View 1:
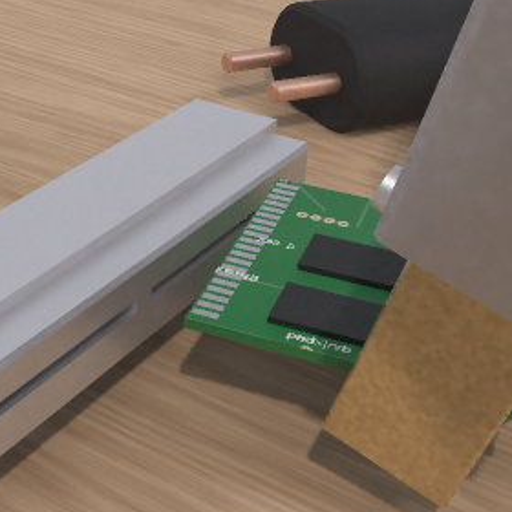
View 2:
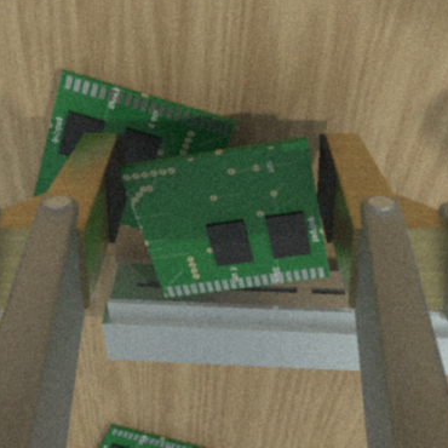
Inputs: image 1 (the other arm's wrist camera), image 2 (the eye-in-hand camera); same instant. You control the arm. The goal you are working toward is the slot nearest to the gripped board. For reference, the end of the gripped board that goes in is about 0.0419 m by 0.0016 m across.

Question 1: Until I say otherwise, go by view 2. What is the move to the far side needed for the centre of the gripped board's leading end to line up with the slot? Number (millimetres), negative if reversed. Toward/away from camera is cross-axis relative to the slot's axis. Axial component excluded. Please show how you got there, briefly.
View 2: leading end at [246, 285], slot at [216, 286]
View 1: leading end at [234, 246], slot at [225, 238]
Let g be the gap along the axis, d the offset away from view 2's camera, and s the offset to the right in view 2
s ≈ 7.9 mm
In view 2 it looks 0.1 mm out along the axis: 0.64 g + 0.77 d - 0.02 s = 0.1
In view 1 it looks 1.5 mm out along the axis: 0.91 g + 0.22 d - 0.34 s = 1.5
Solving: g = 5.7 mm, d = -4.4 mm
Answer: 4.4
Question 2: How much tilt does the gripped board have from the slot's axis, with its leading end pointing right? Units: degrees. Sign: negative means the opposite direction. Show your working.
Leading end at [246, 285]
30 mm back along its center line: [223, 197]
If it were straight, that would be at [248, 199]
The difference has a component of 25.2 px left
At about 4.4 px/mm, that's 25.2 / 4.4 = 5.7 mm
Its tail end leans asin(5.7 / 30) = 11° that way, so its leading end points right
Answer: 11
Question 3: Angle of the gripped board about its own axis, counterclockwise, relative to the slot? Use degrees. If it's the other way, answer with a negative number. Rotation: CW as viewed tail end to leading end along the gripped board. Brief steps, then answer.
Across its leading end, its midline runs from [166, 296] to [329, 275]
Matched to the slot, that would run from [167, 292] to [329, 278]
So it's rolled about 3° counterclockwise
Answer: 3
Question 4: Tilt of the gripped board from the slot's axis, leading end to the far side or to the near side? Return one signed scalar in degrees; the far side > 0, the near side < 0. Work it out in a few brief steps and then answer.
Leading end at [246, 285]
30 mm back along its center line: [223, 197]
If it were straight, that would be at [248, 199]
The difference has a component of 3.3 px to the far side
At about 3.04 px/mm, that's 3.3 / 3.04 = 1.1 mm
Its tail end leans asin(1.1 / 30) = 2° that way, so its leading end points to the near side
Answer: -2
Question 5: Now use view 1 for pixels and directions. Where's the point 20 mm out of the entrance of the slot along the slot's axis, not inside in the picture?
[348, 277]
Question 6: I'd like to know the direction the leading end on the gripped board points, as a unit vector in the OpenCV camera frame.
[-0.91, -0.23, 0.34]
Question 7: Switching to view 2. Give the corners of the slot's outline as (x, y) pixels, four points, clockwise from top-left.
[136, 280], [297, 287], [297, 293], [135, 286]
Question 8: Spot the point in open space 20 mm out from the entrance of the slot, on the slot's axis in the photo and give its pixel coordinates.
[215, 233]
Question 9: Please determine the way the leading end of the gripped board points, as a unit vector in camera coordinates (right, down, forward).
[0.19, 0.77, 0.61]
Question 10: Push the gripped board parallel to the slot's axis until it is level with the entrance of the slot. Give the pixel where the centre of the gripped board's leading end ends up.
[246, 299]
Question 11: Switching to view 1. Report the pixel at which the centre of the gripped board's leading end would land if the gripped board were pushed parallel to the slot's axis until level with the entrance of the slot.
[200, 235]
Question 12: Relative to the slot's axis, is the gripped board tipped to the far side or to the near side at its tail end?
far side
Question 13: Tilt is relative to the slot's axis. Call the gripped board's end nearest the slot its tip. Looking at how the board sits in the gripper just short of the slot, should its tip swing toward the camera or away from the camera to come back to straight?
Its tip should swing 10° away from the camera.
